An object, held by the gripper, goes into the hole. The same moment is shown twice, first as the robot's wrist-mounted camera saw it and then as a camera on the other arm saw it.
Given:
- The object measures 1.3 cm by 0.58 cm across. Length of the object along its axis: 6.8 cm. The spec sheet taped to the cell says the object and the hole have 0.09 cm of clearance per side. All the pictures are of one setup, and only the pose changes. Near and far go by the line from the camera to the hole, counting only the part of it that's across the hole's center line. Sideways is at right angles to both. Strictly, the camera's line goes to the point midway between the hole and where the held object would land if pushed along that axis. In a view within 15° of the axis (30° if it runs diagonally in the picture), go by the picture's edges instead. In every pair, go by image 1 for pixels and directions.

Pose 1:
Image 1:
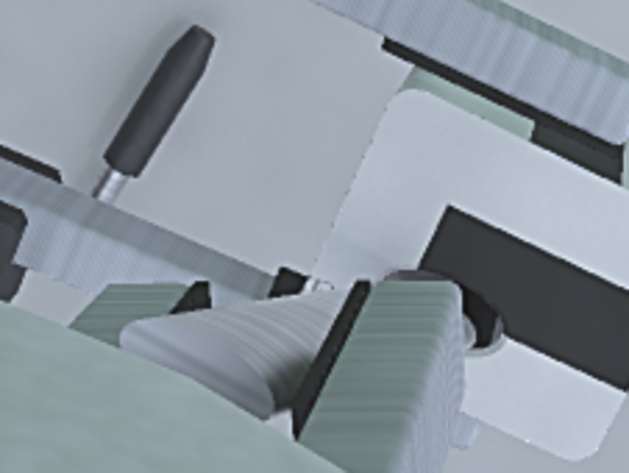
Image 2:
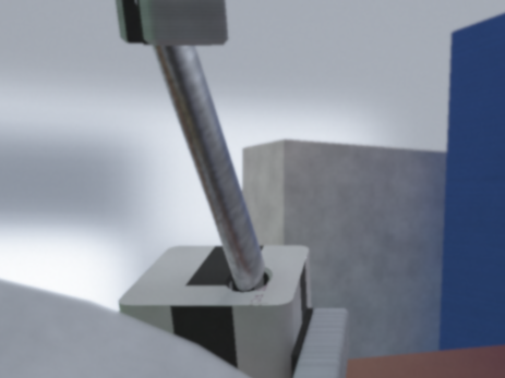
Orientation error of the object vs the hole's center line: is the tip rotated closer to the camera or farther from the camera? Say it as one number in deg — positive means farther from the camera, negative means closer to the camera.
11.4
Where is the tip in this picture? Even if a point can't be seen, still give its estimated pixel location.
[424, 315]
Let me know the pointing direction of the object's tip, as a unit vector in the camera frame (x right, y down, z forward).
[0.10, -0.08, 0.99]

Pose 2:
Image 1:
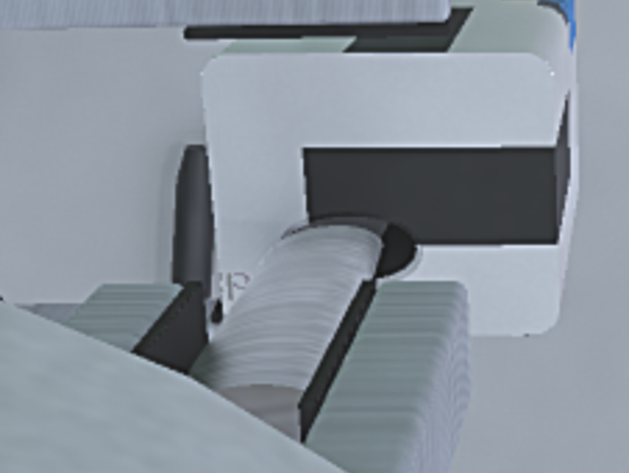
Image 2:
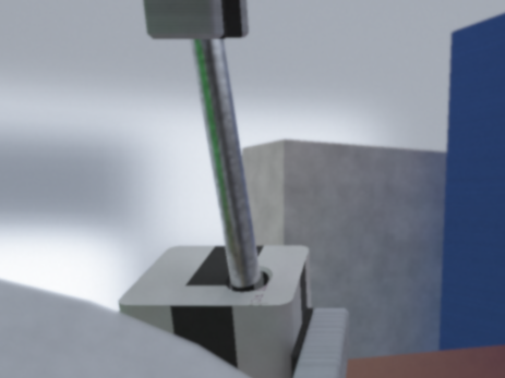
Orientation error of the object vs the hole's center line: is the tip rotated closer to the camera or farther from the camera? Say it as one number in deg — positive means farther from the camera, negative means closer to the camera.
7.4
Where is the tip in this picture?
[324, 252]
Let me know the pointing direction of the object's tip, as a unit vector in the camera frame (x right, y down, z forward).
[-0.10, -0.24, 0.97]

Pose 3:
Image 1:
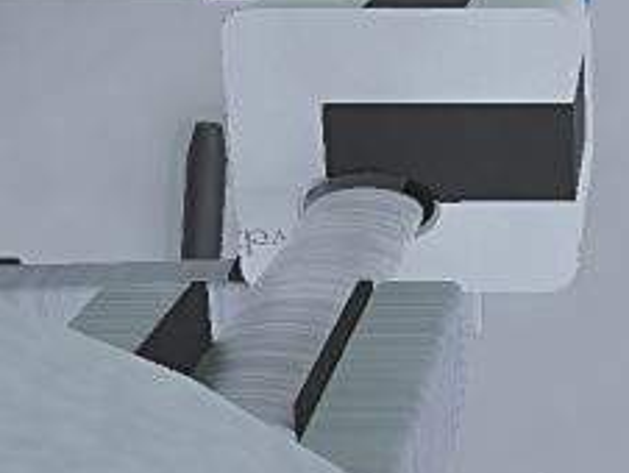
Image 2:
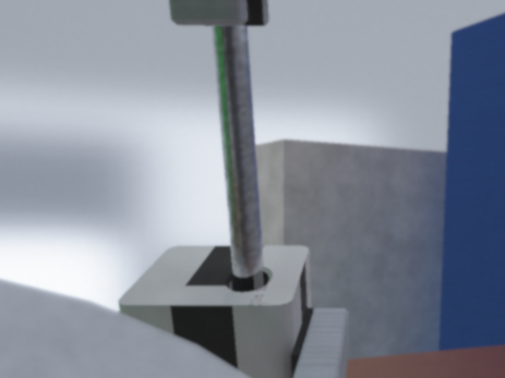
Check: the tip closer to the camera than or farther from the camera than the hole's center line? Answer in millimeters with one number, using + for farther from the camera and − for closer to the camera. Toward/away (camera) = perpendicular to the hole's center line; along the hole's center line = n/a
0
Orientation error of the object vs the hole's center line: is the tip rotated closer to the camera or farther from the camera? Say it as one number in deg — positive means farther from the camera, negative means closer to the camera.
0.0
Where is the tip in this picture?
[365, 213]
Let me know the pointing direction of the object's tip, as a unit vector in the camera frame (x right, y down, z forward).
[-0.02, -0.34, 0.94]
